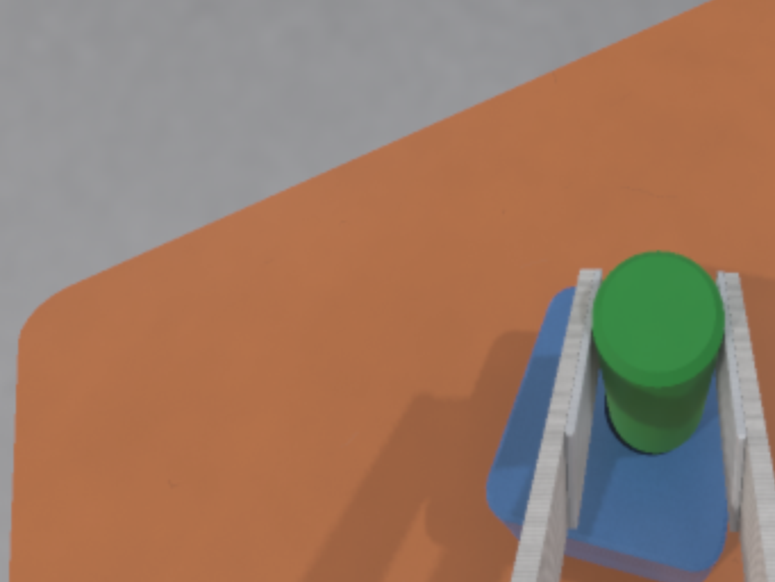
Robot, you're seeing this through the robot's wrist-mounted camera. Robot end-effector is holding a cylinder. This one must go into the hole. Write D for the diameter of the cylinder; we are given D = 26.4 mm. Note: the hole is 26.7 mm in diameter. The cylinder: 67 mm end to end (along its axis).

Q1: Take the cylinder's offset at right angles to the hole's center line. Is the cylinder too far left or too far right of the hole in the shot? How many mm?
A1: Right, 1 mm
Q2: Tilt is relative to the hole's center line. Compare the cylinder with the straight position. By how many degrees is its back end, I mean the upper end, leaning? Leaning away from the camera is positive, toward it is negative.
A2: -3°
